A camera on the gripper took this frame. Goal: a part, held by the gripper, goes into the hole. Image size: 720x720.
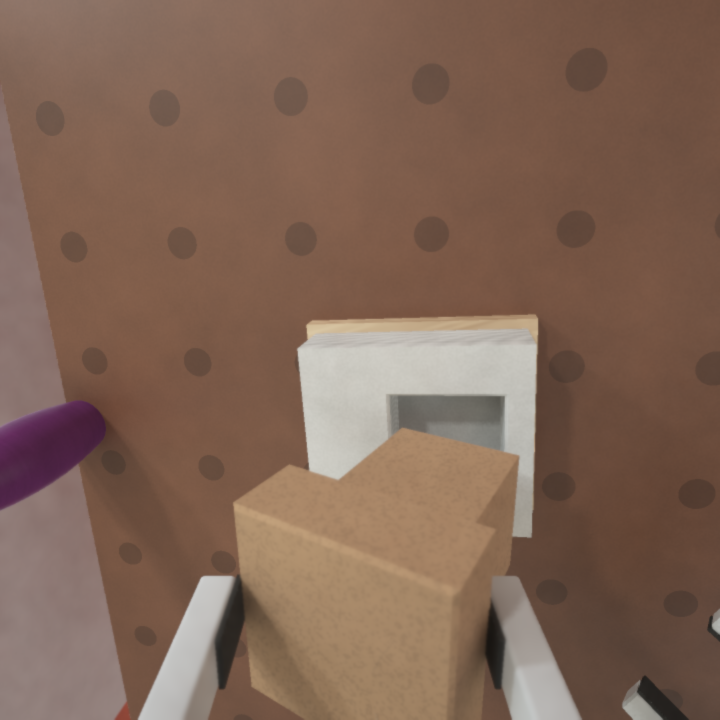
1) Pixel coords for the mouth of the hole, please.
(447,449)

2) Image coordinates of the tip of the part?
(456,492)

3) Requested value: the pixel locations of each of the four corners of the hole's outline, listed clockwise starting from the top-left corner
(388,396), (505,396), (504,501), (394,497)

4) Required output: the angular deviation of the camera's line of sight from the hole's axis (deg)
25°

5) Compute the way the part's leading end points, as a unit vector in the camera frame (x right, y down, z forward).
[0.52, -0.27, 0.81]

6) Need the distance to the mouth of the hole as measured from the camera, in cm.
18.0 cm

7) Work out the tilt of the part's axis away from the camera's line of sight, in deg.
37°

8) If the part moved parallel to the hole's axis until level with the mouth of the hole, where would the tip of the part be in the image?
(456,468)

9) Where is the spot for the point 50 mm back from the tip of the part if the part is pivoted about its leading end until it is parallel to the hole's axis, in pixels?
(453,610)

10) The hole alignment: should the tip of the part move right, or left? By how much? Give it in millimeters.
left, 3.5 mm

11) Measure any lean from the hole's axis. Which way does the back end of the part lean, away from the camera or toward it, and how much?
Away from the camera, 2 degrees.

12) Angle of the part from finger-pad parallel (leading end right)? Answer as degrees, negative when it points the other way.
31

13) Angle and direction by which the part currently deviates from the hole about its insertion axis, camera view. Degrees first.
4° clockwise

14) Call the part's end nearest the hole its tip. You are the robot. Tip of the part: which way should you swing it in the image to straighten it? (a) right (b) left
b

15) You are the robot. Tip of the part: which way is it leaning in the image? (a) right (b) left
a

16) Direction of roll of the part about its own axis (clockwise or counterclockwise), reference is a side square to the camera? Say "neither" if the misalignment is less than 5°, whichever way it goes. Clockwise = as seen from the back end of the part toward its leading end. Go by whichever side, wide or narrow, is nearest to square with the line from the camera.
counterclockwise

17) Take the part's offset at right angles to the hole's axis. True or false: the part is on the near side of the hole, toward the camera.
False

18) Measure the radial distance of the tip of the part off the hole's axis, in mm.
7.5 mm
